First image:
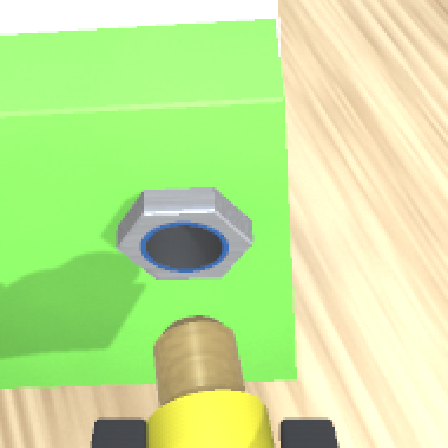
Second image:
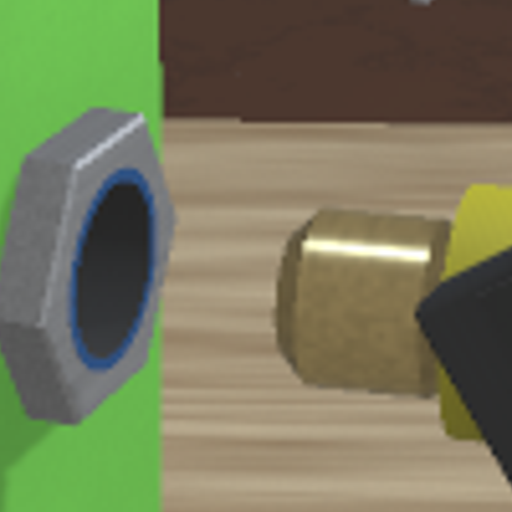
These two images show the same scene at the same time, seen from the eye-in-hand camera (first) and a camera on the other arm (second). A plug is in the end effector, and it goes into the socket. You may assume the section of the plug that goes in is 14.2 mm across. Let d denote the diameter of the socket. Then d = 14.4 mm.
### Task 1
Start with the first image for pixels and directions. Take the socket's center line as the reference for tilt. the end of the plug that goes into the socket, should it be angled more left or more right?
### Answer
right
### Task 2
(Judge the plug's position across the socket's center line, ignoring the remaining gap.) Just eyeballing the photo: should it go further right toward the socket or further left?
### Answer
It should go further left.
